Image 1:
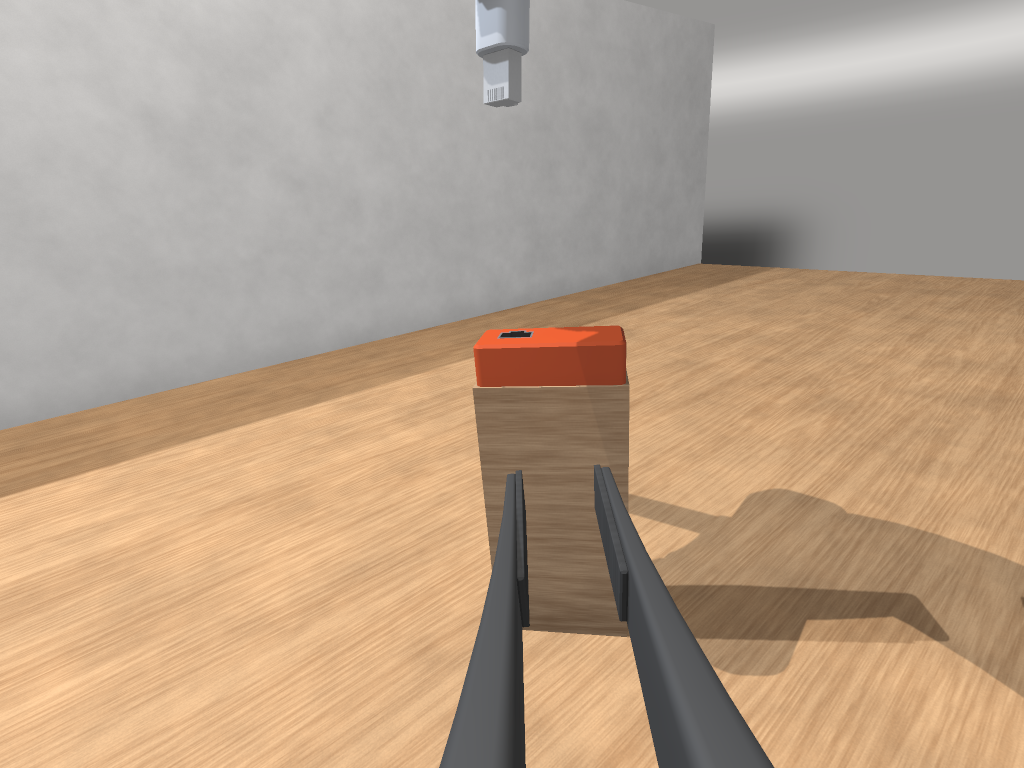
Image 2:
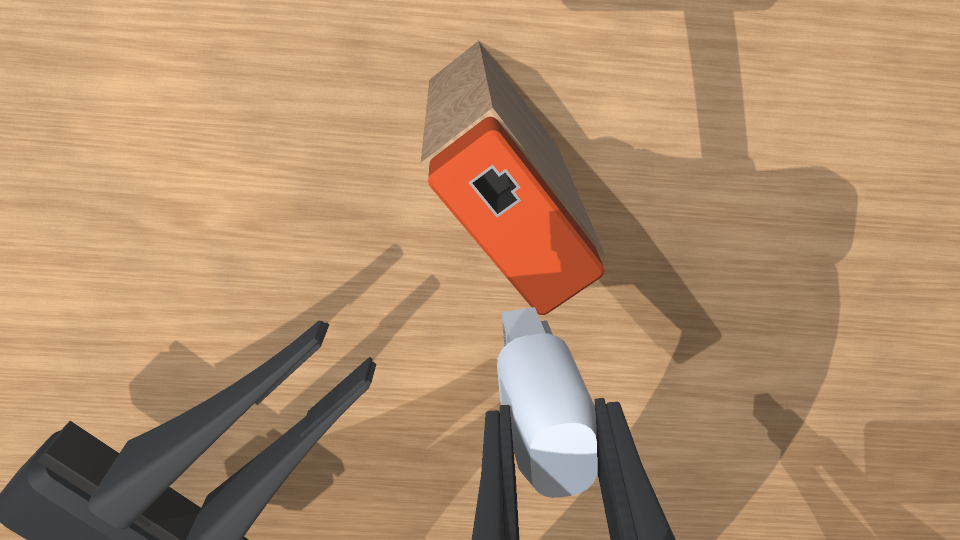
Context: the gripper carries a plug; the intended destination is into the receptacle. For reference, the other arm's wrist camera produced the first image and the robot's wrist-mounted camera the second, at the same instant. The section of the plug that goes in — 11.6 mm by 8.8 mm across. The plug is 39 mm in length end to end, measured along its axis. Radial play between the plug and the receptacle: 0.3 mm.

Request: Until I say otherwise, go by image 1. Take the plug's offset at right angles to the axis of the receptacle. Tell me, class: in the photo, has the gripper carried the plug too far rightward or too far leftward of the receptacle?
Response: It has carried it too far rightward.

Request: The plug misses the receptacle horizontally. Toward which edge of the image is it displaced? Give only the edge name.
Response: right

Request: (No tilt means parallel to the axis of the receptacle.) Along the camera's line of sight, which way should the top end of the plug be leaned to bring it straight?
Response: Toward the camera

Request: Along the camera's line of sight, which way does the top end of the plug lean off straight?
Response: Away from the camera

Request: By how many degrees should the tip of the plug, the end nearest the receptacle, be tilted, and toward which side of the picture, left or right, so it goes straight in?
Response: 4° to the right

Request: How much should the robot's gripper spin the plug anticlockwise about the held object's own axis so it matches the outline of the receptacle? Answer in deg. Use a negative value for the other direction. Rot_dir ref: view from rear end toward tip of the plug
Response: +32
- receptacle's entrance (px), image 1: x=515, y=335
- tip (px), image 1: x=502, y=103
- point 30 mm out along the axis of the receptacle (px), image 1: x=510, y=259
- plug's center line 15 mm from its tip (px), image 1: x=502, y=53
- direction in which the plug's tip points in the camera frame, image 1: [-0.01, 0.96, 0.29]
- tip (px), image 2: x=519, y=334
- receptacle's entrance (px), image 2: x=494, y=191
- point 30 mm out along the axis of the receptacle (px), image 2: x=500, y=230
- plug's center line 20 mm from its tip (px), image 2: x=539, y=391
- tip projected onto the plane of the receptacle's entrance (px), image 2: x=497, y=194
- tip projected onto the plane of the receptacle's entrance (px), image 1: x=518, y=334

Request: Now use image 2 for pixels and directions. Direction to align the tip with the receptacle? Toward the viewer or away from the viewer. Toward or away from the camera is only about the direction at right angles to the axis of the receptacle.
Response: toward
